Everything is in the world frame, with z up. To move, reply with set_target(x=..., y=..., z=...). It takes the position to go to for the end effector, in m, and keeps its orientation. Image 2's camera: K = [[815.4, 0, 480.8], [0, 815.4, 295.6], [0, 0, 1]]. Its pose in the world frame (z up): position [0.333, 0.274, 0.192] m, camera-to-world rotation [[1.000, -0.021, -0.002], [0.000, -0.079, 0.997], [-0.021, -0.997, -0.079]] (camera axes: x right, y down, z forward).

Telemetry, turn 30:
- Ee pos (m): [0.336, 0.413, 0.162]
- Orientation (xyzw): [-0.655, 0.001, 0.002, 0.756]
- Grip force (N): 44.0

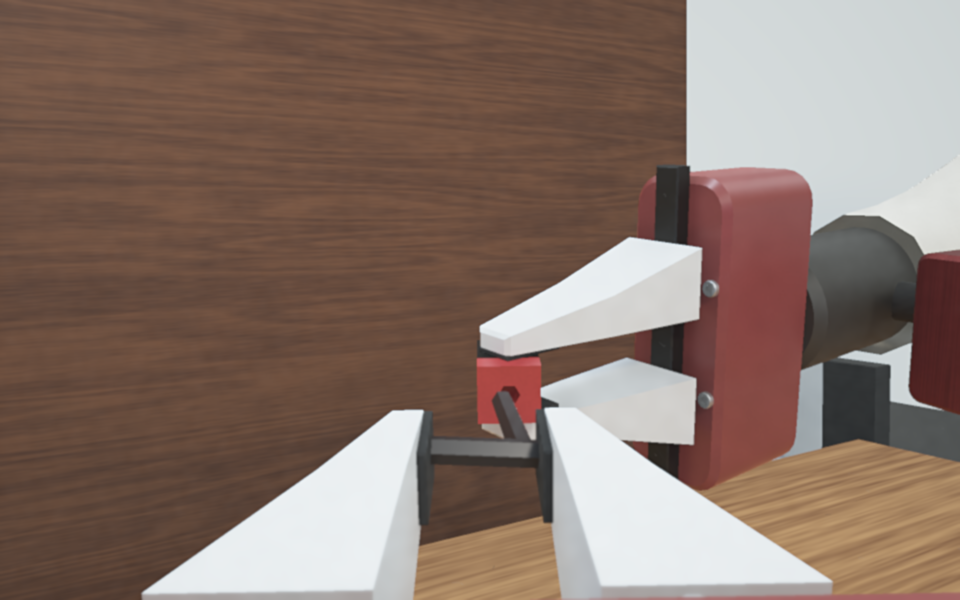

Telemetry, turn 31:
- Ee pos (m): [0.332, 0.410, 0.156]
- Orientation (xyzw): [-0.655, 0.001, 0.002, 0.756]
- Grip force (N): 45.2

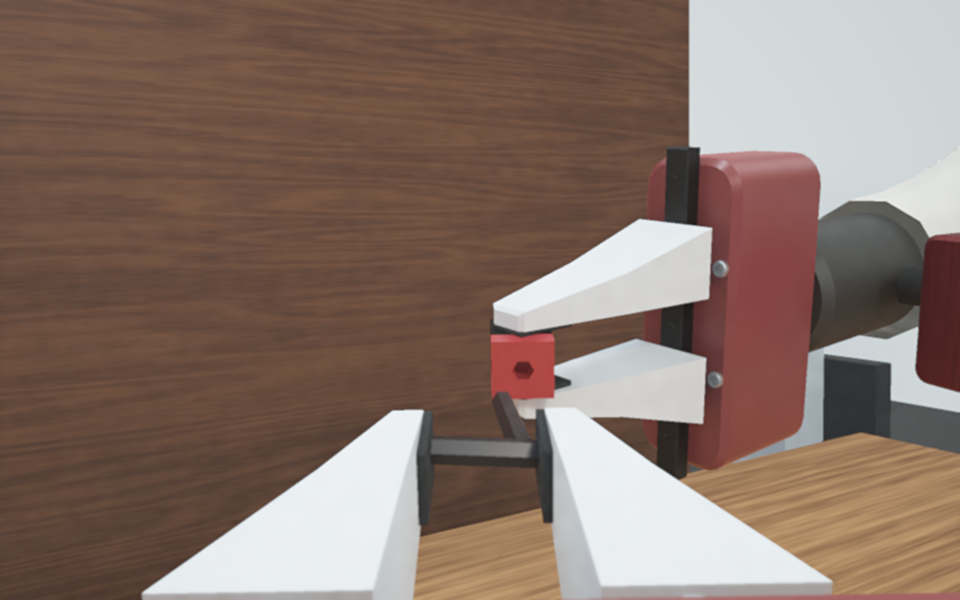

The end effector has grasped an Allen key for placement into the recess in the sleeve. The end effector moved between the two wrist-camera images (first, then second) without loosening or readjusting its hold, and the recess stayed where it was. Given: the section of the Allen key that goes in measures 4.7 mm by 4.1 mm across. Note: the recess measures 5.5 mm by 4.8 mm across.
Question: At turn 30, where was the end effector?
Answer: [0.336, 0.413, 0.162]
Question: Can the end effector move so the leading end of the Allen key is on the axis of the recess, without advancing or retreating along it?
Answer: set_target(x=0.338, y=0.410, z=0.153)
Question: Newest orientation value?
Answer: [-0.655, 0.001, 0.002, 0.756]
